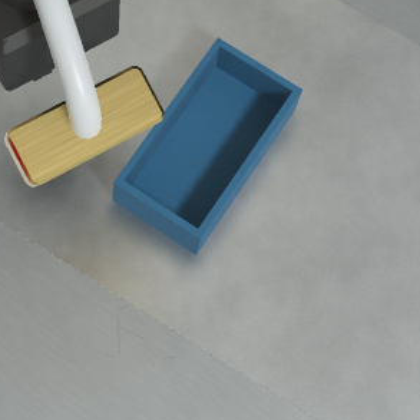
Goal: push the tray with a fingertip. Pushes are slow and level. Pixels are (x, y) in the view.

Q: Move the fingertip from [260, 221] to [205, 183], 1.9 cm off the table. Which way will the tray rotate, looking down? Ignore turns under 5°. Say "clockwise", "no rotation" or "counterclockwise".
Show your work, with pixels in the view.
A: In the view, it goes mostly left.
The center of mass is at [206, 147]. Projected to the push's height, it's at [207, 142].
The push's line passes below the center of mass.
Pushing left, below the center of mass, turns it clockwise.
Answer: clockwise
